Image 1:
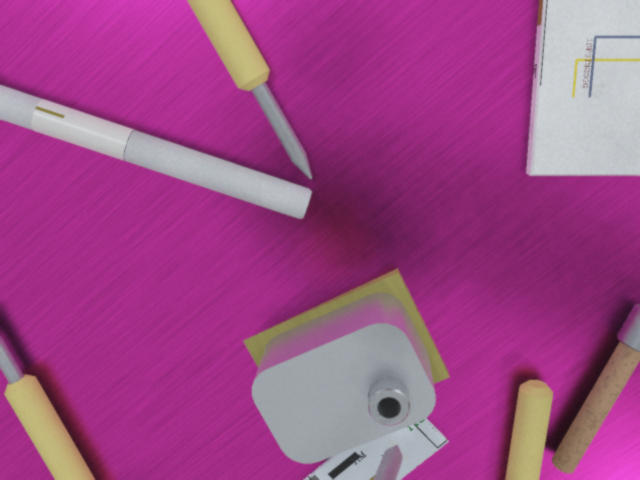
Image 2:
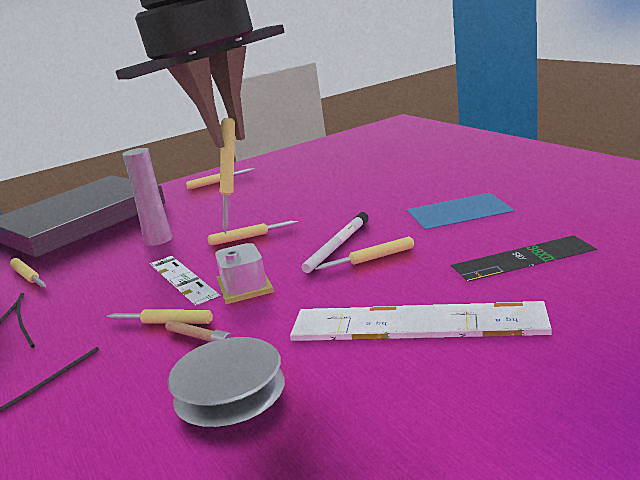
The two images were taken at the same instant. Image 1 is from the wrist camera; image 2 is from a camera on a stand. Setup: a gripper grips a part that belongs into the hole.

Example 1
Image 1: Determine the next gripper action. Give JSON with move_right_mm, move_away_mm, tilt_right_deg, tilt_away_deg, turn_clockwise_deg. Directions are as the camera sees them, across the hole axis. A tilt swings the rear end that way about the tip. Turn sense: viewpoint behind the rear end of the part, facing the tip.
{"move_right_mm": -1.5, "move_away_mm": -1.2, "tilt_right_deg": 9, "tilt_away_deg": 11, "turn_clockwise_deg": 0}
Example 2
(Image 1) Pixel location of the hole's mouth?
(389,407)
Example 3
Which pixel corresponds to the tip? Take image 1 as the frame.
(397,446)
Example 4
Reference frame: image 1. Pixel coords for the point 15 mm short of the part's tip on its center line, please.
(387,472)
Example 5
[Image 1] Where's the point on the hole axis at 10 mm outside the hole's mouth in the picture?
(389,429)
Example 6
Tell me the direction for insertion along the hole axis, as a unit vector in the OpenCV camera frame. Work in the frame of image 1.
[0.07, -0.29, 0.96]
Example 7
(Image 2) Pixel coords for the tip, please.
(225,233)
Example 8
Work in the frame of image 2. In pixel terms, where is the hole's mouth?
(231,252)
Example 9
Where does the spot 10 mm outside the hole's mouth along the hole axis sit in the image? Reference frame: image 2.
(229,240)
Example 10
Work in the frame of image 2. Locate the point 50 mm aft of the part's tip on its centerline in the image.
(227,164)
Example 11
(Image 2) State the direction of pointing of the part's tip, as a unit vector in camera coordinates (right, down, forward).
[-0.05, 0.98, 0.20]
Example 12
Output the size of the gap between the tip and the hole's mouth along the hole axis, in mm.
15 mm
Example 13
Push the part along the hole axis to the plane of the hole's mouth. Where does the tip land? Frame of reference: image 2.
(229,253)
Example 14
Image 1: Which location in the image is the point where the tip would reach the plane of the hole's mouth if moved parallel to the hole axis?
(395,412)
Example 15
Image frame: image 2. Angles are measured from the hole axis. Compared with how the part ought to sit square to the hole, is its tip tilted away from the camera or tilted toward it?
Toward it
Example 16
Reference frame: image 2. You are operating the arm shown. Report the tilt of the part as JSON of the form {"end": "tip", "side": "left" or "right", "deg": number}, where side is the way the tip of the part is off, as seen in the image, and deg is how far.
{"end": "tip", "side": "left", "deg": 13.4}
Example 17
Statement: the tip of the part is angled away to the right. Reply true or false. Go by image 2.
false
